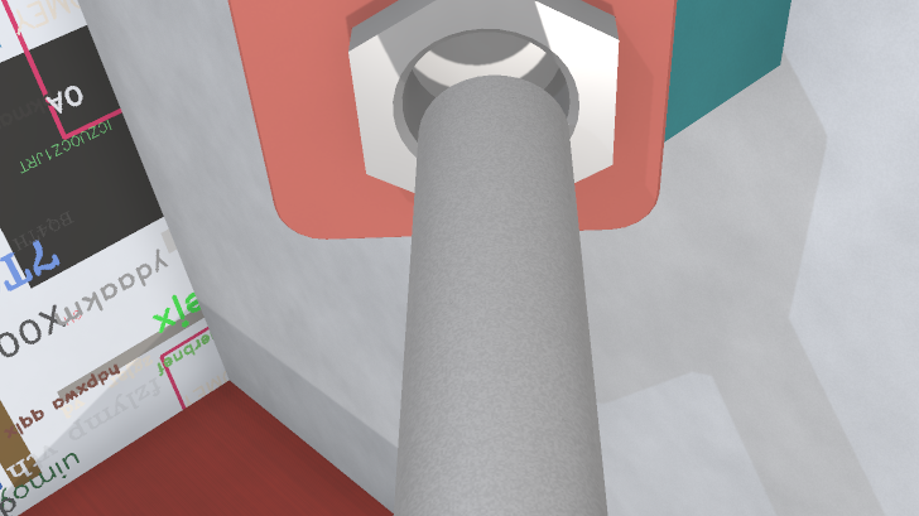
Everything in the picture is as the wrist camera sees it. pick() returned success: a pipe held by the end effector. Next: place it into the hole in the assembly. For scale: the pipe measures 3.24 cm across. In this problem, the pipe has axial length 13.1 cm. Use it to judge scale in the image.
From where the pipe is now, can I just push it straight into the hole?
Yes. It's lined up and straight, so guide it straight in.
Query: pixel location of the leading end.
[493, 139]
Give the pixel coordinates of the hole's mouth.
[485, 110]
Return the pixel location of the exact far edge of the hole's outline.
[486, 176]
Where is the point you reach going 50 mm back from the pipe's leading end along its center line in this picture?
[496, 304]
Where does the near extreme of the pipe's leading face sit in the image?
[493, 75]
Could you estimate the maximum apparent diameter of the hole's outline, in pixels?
168 px
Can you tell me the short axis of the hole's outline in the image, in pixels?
139 px
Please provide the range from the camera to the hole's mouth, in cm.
24.7 cm
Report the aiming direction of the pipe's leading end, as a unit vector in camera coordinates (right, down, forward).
[0.01, -0.70, 0.72]
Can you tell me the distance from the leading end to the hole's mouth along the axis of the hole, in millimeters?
11.5 mm
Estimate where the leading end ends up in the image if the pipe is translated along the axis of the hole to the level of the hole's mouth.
[493, 108]
